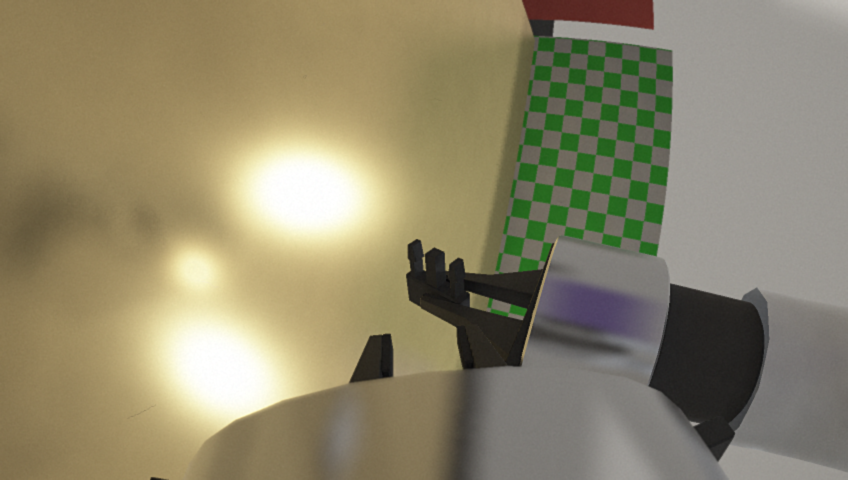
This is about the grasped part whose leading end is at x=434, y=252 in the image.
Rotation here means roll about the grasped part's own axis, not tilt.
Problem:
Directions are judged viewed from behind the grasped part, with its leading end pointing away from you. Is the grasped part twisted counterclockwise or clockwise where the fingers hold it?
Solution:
Counterclockwise
